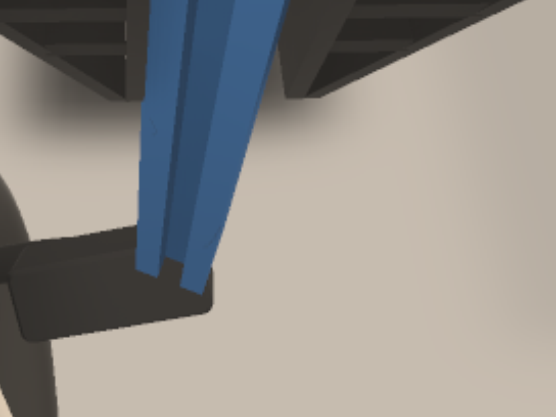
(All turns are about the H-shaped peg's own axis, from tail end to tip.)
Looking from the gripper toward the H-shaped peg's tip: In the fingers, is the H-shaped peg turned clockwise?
Yes
